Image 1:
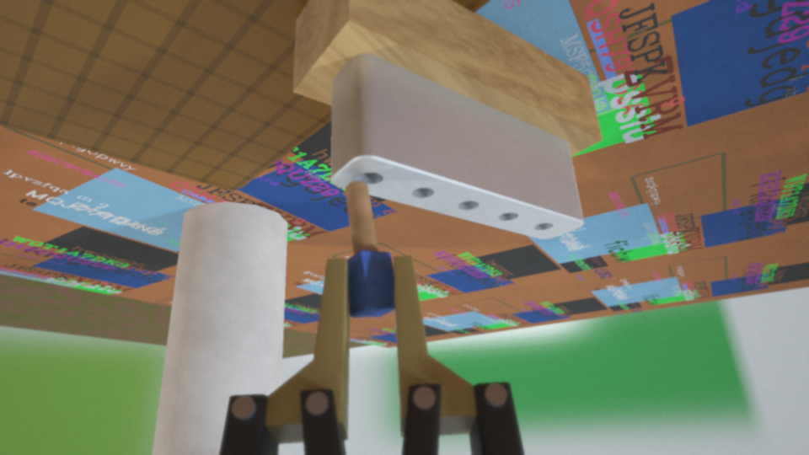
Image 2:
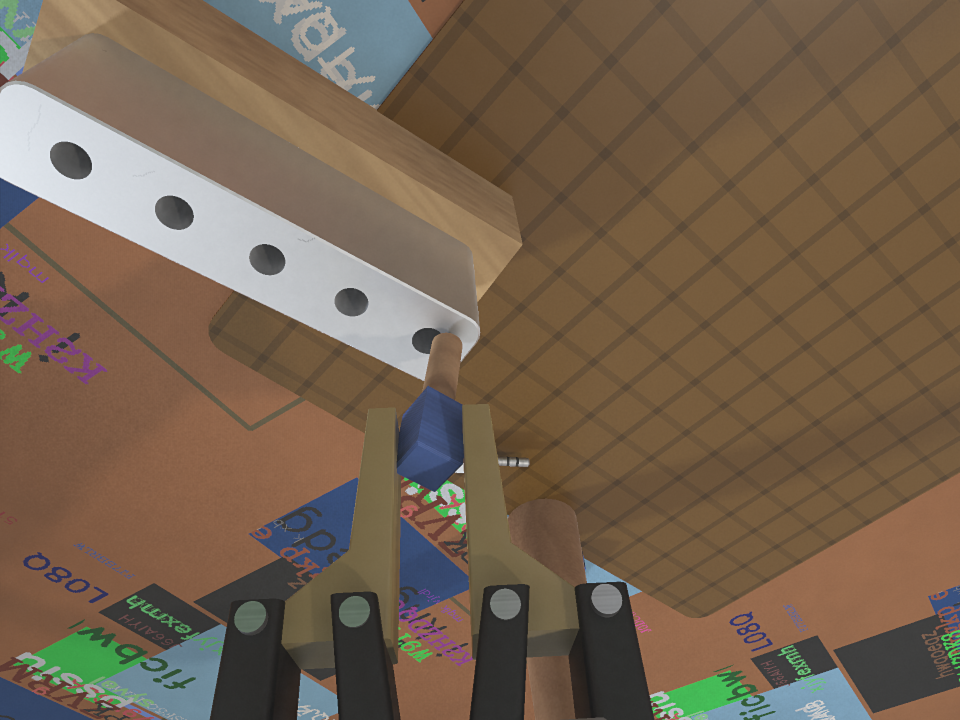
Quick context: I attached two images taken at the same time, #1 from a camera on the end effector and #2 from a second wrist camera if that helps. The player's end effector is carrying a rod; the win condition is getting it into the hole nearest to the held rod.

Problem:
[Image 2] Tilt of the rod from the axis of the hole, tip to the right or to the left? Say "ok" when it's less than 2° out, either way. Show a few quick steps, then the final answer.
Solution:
Tip at [447, 343]
30 mm back along its center line: [431, 438]
If it were straight, that would be at [450, 436]
The difference has a component of 19.2 px to the left
At about 5.36 px/mm, that's 19.2 / 5.36 = 3.6 mm
Its tail end leans asin(3.6 / 30) = 7° that way, so its tip points to the right
=> Right
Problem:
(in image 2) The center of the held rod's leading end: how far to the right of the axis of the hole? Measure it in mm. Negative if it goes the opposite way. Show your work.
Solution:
Tip at [447, 343], hole at [427, 341]
Gap along the axis ≈ 1.7 mm
Pushed straight in, it lands at [447, 338]
Its miss has a component of 19.6 px to the right
Scale that way ≈ 4.5 px/mm
Offset = 19.6 / 4.5 = 4.4 mm
=> 4.4
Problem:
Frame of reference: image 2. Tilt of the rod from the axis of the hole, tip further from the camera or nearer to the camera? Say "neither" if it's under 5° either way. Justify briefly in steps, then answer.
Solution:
Tip at [447, 343]
30 mm back along its center line: [431, 438]
If it were straight, that would be at [450, 436]
The difference has a component of 1.7 px further from the camera
At about 3.91 px/mm, that's 1.7 / 3.91 = 0.4 mm
Its tail end leans asin(0.4 / 30) = 1° that way, so its tip points nearer to the camera
=> neither
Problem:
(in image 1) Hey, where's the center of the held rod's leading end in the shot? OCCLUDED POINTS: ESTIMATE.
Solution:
[356, 185]
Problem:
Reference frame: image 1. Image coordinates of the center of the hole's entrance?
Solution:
[370, 178]
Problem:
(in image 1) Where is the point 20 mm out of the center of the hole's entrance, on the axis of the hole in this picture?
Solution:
[372, 243]
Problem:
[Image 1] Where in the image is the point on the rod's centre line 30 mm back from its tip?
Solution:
[370, 283]
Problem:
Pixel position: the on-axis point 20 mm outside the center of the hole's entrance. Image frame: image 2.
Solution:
[427, 399]
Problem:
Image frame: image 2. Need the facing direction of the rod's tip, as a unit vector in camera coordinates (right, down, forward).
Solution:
[0.07, -0.62, 0.78]
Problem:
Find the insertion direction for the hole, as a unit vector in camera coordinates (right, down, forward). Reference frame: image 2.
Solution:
[-0.05, -0.61, 0.79]
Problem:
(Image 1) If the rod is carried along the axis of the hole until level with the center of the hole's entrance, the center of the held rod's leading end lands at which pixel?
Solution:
[355, 179]
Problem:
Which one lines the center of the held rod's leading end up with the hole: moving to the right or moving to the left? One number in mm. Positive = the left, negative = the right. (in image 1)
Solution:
-4.3
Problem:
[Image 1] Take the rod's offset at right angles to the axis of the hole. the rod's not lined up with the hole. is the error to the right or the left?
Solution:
to the left
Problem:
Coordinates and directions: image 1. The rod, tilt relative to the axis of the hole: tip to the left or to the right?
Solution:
Left
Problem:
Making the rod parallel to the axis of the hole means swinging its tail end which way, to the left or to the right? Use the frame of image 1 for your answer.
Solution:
Left
